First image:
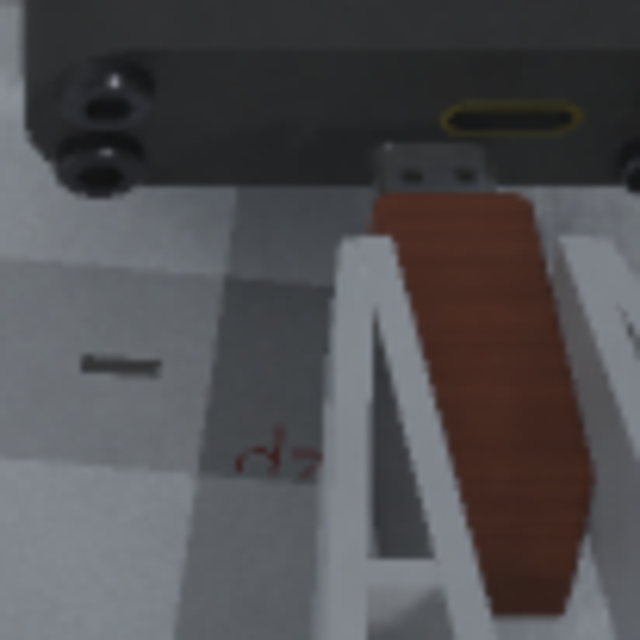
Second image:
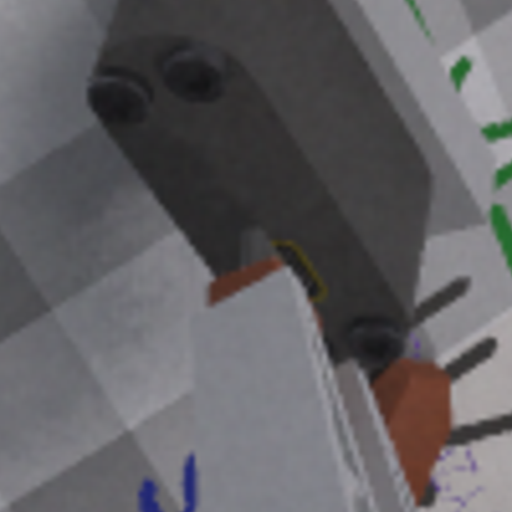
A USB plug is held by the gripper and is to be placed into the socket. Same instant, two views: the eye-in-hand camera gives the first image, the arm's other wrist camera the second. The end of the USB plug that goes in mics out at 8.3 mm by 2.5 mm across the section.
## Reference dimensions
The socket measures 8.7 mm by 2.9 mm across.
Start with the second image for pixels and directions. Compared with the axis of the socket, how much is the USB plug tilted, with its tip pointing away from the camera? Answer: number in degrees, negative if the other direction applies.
+7
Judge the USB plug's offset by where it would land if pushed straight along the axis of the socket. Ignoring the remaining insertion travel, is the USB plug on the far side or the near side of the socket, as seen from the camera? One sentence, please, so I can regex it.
It is on the near side.
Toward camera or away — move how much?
5.1 mm away from the camera.
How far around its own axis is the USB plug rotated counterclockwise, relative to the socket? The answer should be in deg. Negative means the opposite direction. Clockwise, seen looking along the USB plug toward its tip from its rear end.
0
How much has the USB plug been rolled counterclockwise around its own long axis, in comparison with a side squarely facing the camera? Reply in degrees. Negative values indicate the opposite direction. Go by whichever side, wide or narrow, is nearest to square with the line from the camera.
+28
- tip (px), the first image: [429, 154]
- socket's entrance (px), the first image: [510, 118]
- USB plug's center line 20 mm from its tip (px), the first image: [474, 384]
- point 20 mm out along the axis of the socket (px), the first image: [551, 376]
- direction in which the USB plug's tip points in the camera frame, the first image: [0.00, -0.69, 0.72]
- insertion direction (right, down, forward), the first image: [0.00, -0.82, 0.57]
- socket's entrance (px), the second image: [295, 271]
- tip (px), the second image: [266, 253]
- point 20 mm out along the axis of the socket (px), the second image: [260, 418]
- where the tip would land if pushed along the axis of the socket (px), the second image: [271, 232]
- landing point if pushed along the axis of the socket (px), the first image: [424, 116]
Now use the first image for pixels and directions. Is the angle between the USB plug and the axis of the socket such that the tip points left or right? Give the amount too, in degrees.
3° left
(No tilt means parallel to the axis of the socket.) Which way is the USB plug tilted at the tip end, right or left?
Left
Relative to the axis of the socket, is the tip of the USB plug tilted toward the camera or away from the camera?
away
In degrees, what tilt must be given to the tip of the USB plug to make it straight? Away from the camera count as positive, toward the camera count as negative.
-11°
